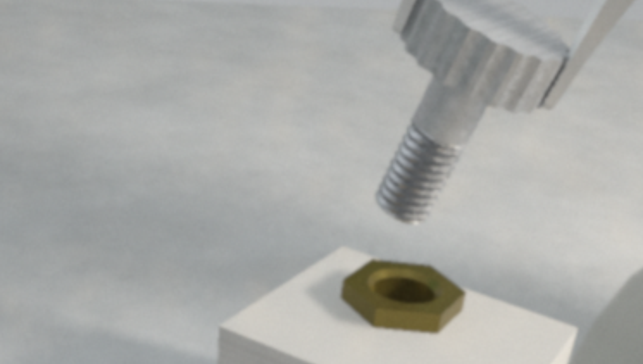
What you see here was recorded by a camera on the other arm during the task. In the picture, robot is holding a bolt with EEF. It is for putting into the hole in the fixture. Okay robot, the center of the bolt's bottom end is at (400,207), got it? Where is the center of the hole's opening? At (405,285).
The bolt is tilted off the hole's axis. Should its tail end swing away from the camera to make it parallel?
Yes
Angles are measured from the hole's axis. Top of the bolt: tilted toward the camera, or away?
Toward
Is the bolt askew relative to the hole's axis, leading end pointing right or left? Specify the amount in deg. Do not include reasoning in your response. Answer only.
Left, 16°
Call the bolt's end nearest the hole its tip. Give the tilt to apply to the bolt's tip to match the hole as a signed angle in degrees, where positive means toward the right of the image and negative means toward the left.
+16°
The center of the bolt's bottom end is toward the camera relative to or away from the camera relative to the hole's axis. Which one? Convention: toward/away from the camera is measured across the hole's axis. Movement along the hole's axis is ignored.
Away
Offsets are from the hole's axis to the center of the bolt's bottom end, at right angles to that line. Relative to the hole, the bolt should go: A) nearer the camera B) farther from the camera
A
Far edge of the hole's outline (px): (406,272)
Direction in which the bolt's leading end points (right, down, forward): [-0.39, 0.68, 0.62]
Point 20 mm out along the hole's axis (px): (414,228)
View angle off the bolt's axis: 62°
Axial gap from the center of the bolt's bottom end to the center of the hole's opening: 15.7 mm
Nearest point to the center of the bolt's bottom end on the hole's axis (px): (412,241)
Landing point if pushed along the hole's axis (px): (393,249)
